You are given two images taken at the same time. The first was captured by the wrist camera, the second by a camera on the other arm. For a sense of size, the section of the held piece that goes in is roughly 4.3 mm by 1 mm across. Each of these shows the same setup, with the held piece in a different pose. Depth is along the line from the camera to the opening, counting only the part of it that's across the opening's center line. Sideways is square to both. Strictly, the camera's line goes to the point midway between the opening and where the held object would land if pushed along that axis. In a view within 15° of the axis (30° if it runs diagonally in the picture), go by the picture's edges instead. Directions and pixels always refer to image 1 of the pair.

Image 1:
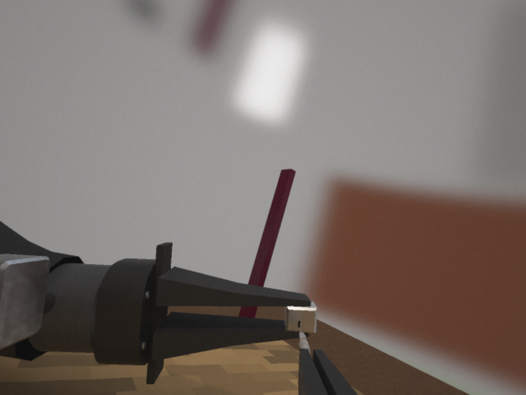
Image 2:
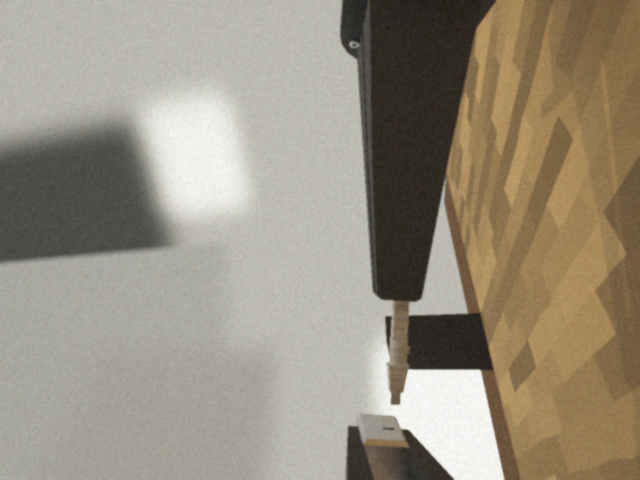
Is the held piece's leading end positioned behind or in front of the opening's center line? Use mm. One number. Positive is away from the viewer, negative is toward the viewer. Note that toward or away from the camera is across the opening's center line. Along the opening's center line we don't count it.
2.1
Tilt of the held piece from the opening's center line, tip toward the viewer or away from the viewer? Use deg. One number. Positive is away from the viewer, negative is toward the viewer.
1
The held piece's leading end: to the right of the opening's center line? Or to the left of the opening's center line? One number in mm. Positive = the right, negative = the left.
-0.8
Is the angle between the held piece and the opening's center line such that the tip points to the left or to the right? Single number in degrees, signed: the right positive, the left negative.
1
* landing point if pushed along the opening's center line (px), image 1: (298, 327)

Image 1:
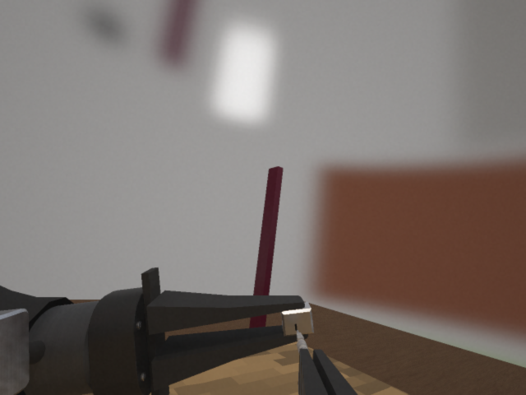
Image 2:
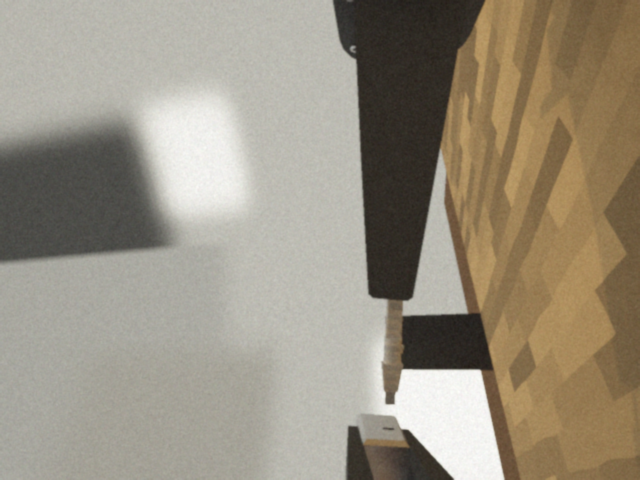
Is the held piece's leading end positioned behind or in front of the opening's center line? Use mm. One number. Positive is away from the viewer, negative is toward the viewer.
0.0
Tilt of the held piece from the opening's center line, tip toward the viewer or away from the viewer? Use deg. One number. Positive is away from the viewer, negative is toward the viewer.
0
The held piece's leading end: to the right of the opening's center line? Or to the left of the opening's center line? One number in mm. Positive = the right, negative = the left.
0.0
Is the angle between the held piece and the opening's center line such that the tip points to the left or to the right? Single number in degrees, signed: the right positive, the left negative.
0
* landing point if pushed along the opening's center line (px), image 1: (295, 327)

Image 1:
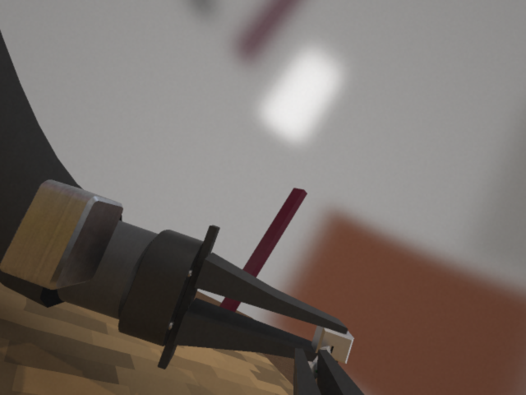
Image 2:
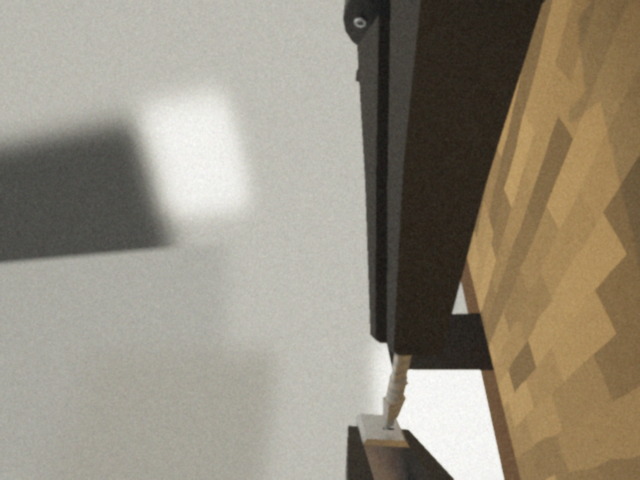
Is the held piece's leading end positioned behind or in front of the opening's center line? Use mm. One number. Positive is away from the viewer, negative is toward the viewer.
-2.2
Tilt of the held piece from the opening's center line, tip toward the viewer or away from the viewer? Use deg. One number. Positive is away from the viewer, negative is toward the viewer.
21
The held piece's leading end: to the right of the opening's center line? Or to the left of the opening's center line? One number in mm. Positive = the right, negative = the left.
-1.1
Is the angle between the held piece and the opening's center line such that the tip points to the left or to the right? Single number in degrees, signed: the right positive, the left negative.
16
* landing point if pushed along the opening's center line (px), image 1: (328, 347)

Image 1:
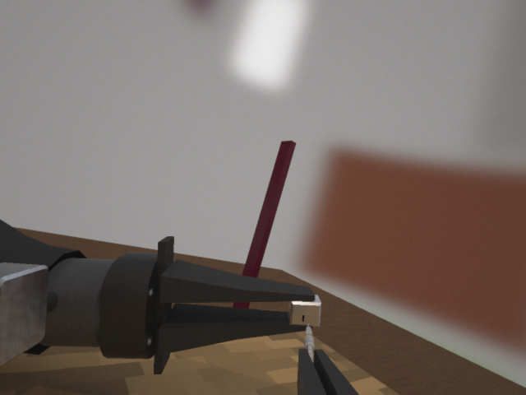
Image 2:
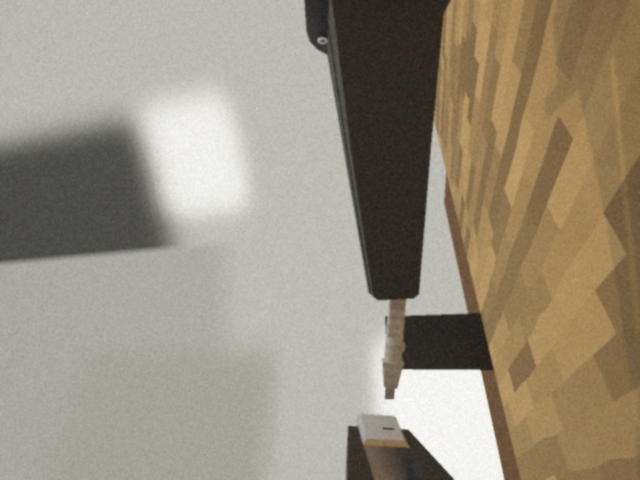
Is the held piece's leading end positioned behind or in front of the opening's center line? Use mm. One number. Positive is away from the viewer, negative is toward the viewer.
0.6
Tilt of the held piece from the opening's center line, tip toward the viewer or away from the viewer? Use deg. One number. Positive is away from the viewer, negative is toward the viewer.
3
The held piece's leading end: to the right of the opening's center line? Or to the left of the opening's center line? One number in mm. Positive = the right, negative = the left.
1.5
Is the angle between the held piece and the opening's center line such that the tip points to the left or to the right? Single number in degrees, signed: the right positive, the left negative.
7
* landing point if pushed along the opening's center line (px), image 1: (305, 318)

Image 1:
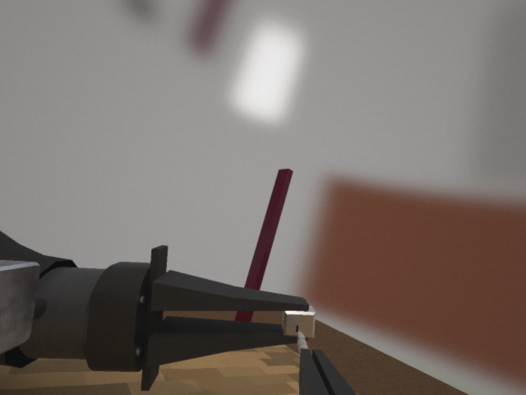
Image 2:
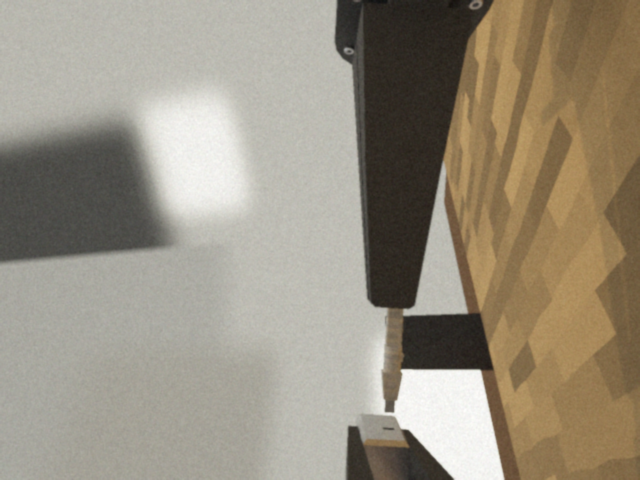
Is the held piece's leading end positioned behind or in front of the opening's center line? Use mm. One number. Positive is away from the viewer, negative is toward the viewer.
0.0
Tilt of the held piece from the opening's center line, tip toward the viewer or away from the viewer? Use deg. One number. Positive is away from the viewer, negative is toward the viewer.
0
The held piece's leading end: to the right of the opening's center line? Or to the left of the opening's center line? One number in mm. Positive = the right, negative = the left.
0.0
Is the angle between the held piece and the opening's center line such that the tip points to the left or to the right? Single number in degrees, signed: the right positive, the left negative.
0
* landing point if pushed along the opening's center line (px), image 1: (297, 328)

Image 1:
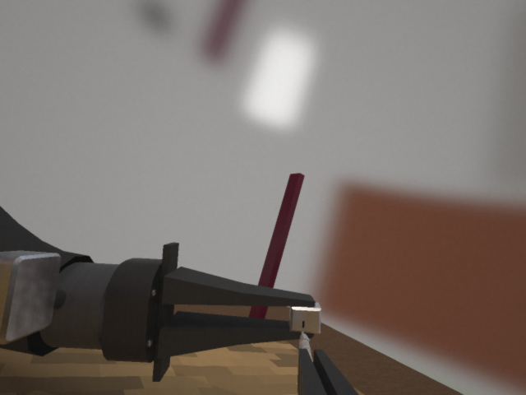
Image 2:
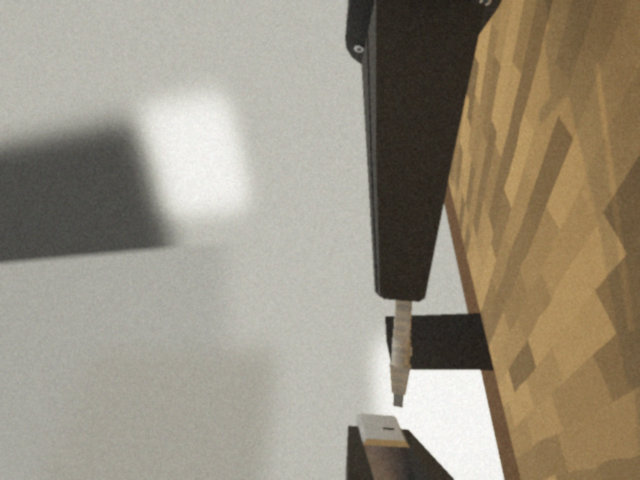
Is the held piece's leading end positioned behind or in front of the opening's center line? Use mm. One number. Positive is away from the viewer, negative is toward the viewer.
2.2
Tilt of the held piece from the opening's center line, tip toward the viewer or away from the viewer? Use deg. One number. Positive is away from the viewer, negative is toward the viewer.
0
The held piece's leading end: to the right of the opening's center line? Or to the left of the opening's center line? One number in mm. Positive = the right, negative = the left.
-2.8
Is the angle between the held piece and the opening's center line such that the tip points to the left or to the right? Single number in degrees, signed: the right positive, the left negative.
0
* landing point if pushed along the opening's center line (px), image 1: (300, 328)
